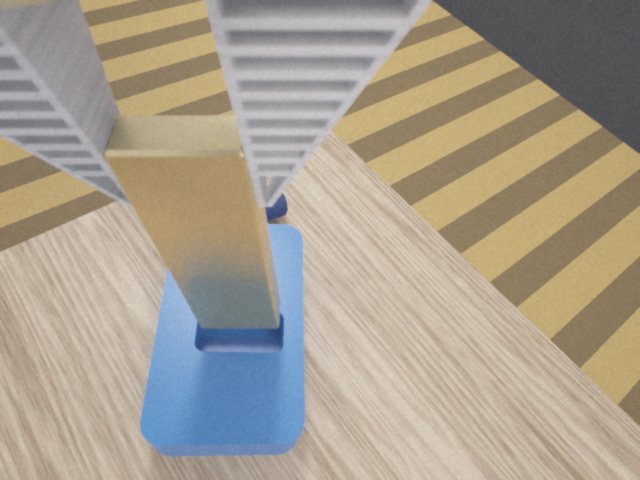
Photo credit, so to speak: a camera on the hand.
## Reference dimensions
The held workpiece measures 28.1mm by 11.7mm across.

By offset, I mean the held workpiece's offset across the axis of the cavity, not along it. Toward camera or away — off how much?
0.8 mm away from the camera.
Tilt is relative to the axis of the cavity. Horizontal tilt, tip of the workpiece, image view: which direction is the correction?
Left
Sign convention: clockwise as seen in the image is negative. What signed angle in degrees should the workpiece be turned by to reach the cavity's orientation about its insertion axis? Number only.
2
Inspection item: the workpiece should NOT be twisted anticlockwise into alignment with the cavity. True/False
False
